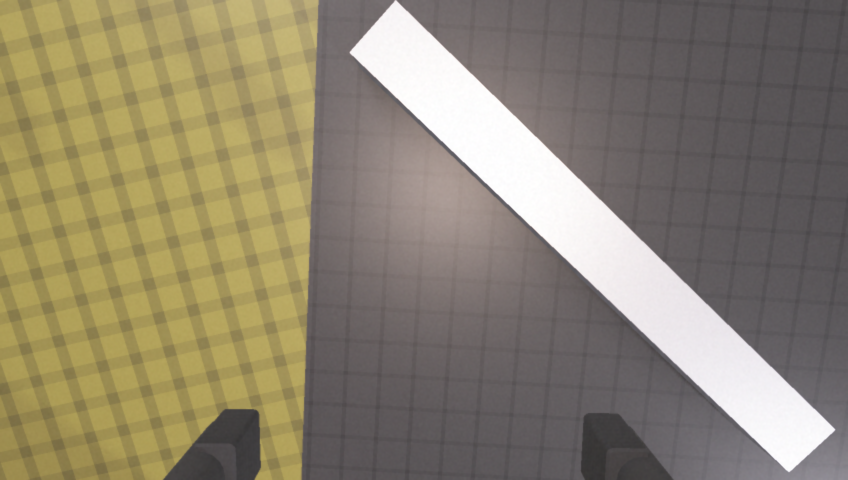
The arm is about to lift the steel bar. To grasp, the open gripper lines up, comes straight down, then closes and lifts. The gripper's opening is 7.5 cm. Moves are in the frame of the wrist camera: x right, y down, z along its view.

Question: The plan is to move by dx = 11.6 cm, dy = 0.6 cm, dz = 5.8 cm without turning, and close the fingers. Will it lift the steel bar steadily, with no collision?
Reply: No

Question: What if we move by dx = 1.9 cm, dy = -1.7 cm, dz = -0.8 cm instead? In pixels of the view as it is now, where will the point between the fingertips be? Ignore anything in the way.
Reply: (506, 376)

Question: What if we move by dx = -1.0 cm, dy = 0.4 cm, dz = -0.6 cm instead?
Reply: (376, 467)

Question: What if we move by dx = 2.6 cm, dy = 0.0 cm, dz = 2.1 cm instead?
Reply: (515, 412)

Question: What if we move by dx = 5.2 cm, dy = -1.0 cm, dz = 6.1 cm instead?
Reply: (572, 346)

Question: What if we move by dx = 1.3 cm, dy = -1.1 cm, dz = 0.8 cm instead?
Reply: (474, 386)

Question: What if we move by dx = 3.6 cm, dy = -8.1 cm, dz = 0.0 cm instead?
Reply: (574, 95)
